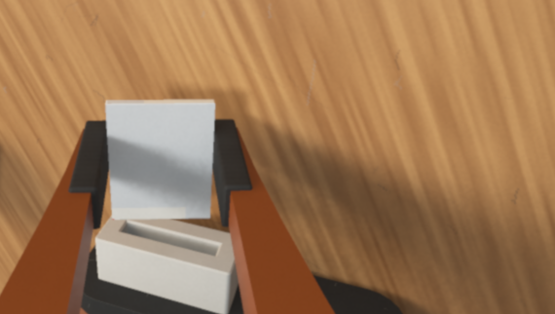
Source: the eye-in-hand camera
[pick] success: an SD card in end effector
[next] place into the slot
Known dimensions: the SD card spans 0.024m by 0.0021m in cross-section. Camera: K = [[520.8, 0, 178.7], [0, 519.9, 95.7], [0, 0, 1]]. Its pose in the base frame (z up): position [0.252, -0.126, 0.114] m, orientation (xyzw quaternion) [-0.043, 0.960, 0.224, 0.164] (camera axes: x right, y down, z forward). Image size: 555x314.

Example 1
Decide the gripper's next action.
Roll the SD card 22 deg clockwise, as seen from its back end. Shift the SD card 2.1 mm to the right and 2.7 mm further from the camera. Then push it straight in.
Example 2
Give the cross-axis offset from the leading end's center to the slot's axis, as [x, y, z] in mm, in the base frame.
[-1.0, 0.0, -3.3]
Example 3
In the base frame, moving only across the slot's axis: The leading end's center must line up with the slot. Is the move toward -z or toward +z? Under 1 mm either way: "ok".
-z
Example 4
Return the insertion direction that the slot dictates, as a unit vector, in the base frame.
[0.00, 1.00, 0.00]
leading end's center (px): (161, 216)
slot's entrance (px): (169, 237)
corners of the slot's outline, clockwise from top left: (127, 221), (219, 244), (215, 254), (120, 230)
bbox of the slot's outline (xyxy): [120, 221, 219, 254]
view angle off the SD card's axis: 51 deg
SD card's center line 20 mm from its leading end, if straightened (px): (160, 147)
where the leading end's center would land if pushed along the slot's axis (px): (161, 244)
